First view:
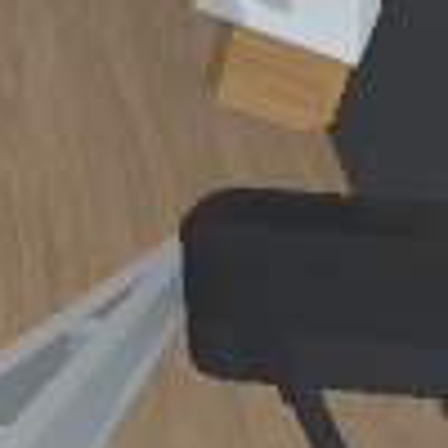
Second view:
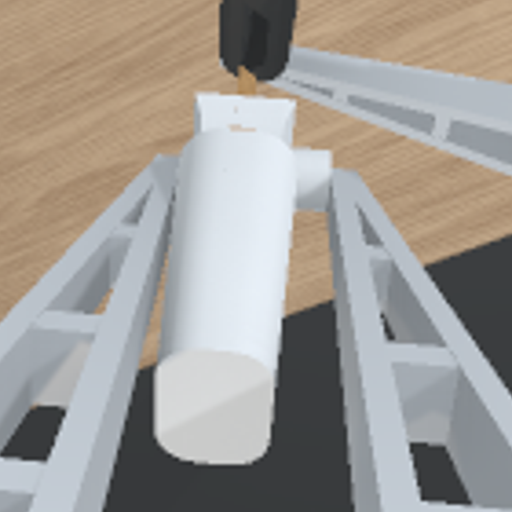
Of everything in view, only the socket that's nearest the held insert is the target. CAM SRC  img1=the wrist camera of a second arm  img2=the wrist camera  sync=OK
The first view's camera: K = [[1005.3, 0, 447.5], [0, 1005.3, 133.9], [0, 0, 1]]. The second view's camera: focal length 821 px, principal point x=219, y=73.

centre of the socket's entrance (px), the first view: x=294, y=209
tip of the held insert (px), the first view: x=263, y=109
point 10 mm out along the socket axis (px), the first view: x=293, y=124
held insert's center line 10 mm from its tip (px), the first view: x=288, y=25
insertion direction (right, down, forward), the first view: [-0.04, 0.92, 0.40]
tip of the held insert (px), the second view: x=246, y=100
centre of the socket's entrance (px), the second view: x=254, y=41
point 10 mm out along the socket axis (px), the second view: x=245, y=81
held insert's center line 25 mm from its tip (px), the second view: x=237, y=188
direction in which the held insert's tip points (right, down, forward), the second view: [0.08, -0.47, 0.88]
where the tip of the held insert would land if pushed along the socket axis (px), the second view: x=256, y=53
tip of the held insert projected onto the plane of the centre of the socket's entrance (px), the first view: x=267, y=210
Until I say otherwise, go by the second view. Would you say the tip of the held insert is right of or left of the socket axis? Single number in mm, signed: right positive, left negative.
0.8
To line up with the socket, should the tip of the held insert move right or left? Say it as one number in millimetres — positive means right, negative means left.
-0.8
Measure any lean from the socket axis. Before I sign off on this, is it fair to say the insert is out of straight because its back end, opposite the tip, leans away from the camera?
No
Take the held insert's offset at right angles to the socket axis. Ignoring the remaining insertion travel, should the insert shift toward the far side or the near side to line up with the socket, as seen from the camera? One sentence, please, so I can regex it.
It should shift toward the near side.
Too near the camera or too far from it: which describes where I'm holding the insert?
Too far from it.
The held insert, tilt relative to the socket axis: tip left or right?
left
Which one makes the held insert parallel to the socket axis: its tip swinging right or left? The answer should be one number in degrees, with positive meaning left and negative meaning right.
-3
